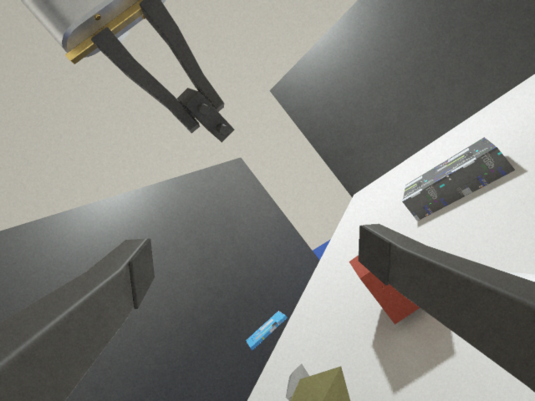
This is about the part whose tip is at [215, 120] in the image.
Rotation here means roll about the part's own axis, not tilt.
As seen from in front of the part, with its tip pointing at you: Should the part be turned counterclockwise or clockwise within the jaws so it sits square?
clockwise
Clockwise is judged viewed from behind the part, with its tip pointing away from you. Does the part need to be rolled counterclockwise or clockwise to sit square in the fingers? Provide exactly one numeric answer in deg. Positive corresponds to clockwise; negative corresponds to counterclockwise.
-7
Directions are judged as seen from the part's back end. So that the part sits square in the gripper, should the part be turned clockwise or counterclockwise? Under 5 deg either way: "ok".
counterclockwise
